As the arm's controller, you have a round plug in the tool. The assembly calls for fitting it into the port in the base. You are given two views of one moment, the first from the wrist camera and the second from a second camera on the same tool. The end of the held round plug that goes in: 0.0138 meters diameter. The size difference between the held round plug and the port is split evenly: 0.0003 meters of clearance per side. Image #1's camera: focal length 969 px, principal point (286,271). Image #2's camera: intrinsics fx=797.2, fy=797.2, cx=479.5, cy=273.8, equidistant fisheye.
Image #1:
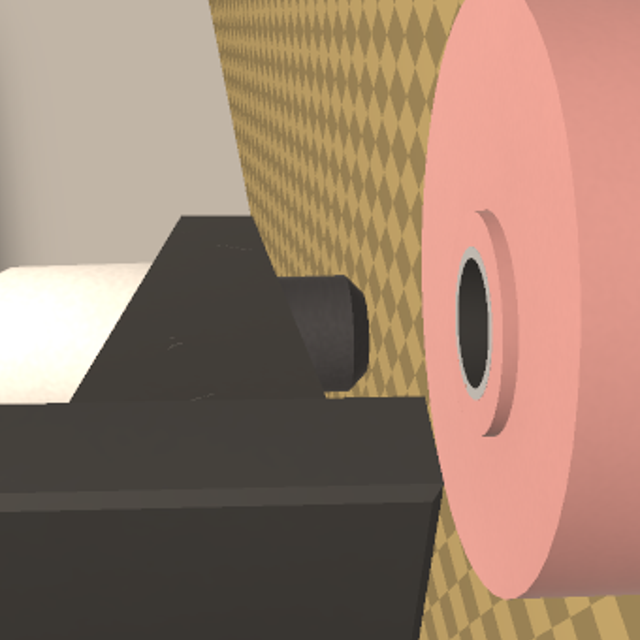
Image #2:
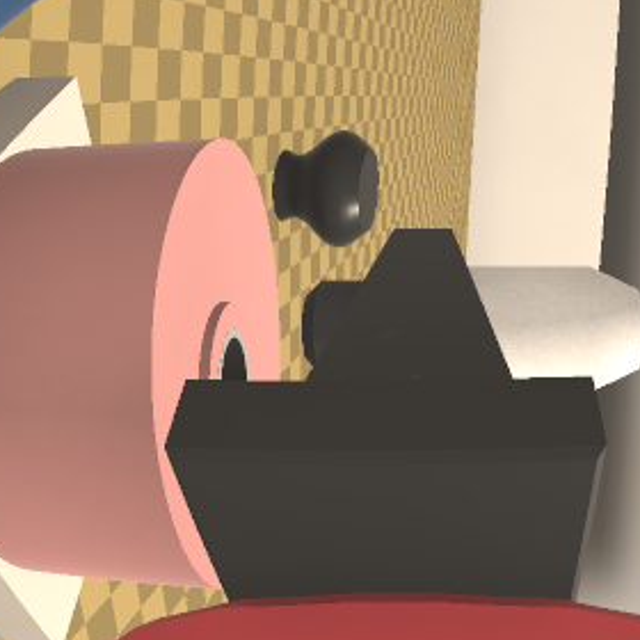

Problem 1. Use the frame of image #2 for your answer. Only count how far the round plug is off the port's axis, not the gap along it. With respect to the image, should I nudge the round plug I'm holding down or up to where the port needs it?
down
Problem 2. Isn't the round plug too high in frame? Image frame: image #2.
Yes
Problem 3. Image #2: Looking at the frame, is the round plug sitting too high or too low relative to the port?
Too high
